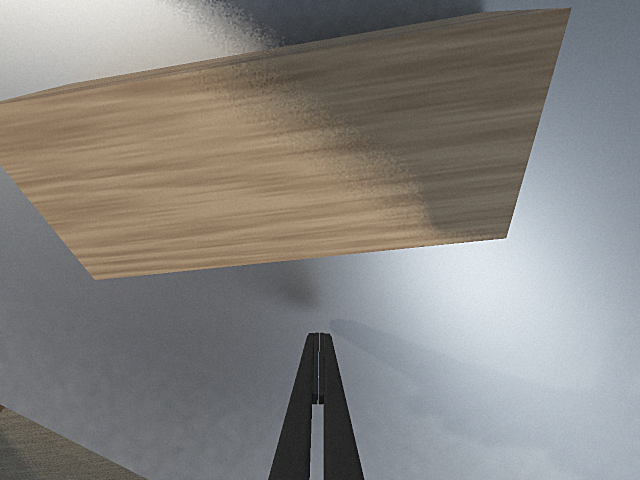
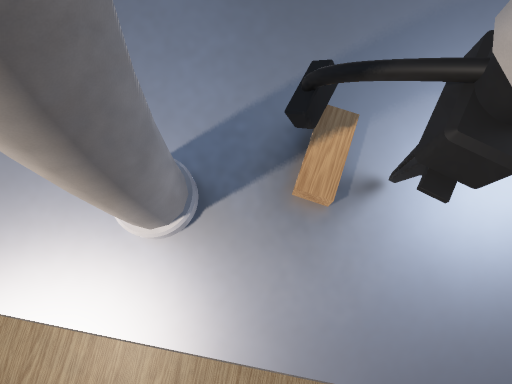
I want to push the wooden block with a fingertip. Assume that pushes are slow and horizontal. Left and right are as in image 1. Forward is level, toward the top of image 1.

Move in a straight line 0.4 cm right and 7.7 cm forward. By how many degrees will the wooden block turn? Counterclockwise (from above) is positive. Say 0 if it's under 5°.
21

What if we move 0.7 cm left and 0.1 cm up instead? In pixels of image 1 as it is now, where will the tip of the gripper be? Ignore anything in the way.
(302, 339)

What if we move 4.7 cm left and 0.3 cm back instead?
(204, 341)

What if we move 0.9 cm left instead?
(295, 337)

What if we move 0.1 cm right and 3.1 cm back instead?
(321, 378)
